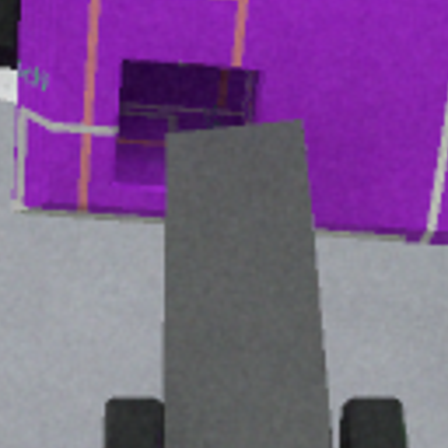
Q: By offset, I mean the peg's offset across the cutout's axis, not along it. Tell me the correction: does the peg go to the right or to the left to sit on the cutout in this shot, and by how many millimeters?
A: To the left, 4 millimeters

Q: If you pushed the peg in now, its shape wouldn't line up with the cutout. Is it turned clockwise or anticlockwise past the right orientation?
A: It's turned anticlockwise past it.

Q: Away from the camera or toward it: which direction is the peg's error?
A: Away from the camera.

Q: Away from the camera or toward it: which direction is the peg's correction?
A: Toward the camera.
